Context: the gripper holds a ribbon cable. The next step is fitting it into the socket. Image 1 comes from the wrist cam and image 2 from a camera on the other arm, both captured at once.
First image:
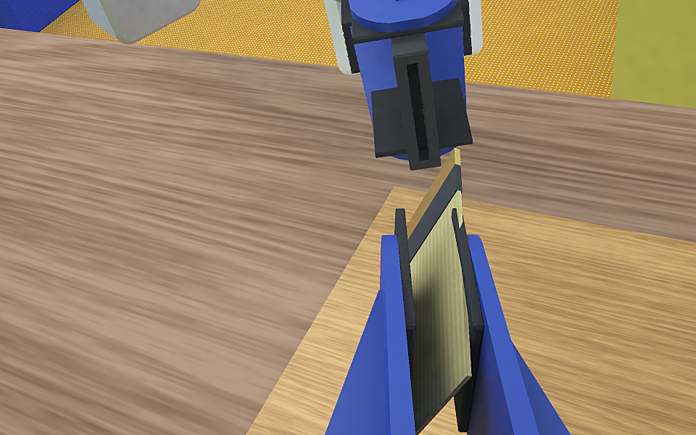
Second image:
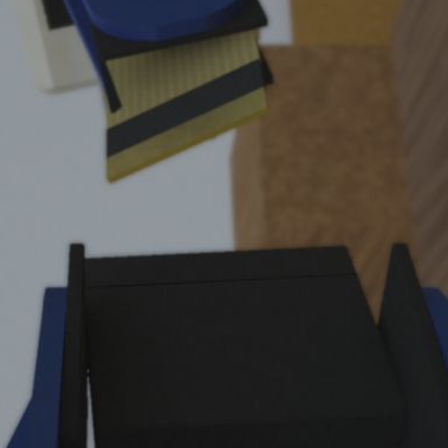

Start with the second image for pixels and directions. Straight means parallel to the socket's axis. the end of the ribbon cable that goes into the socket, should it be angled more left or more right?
right
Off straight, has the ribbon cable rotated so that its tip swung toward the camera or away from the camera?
Away from the camera
